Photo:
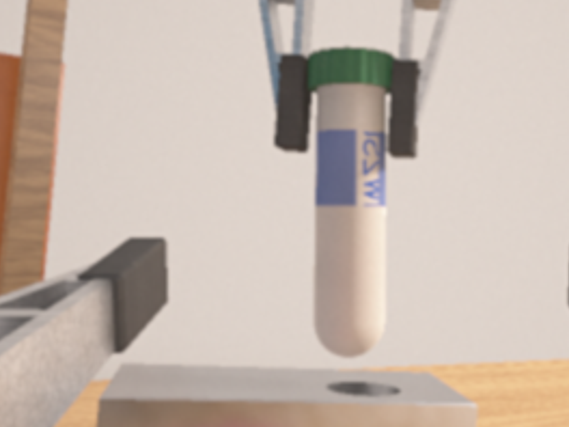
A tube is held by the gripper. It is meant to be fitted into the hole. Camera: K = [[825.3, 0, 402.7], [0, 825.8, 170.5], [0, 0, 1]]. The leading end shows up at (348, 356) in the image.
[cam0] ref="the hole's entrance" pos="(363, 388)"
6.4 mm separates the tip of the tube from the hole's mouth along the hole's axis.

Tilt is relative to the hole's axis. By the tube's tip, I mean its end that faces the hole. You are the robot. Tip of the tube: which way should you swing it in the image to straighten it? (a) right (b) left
b

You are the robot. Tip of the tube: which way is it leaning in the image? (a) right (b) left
a

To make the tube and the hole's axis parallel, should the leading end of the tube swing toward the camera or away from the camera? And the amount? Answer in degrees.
0°
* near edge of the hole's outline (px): (362, 396)
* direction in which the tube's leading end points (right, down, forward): [-0.01, 1.00, -0.08]
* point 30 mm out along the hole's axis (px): (372, 244)
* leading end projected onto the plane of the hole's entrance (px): (346, 387)
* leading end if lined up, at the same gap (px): (365, 357)
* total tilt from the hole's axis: 3°
